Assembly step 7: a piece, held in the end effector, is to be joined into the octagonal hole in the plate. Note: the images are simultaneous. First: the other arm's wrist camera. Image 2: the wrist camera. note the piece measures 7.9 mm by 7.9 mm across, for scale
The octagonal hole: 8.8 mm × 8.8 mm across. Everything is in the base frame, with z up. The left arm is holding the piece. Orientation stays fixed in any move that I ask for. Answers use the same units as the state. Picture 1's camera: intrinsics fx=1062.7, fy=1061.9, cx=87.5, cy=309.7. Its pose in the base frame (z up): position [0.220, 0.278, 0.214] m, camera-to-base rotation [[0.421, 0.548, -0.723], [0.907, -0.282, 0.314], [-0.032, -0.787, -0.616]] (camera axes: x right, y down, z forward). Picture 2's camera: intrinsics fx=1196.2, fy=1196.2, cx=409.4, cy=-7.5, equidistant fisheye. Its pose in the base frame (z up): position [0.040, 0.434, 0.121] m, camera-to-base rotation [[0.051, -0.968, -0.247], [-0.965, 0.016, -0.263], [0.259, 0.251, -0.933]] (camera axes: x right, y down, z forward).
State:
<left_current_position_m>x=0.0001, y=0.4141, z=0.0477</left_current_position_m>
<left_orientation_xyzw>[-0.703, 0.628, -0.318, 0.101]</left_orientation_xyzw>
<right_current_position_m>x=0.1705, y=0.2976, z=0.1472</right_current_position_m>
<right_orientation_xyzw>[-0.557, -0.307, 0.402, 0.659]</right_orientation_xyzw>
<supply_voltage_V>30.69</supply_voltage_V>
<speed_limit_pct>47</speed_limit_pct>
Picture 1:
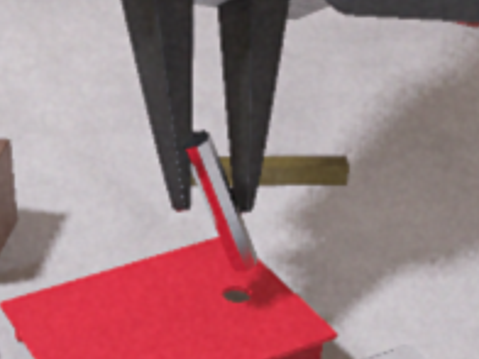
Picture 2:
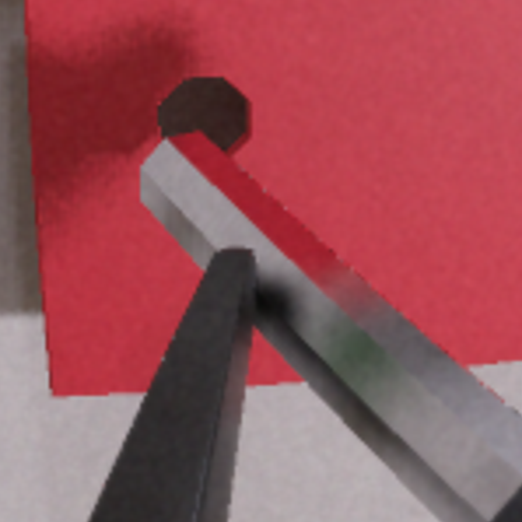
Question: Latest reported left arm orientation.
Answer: [-0.703, 0.628, -0.318, 0.101]
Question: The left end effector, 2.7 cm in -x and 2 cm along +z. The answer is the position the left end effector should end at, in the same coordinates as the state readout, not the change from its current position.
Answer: x=-0.0269, y=0.4141, z=0.0677
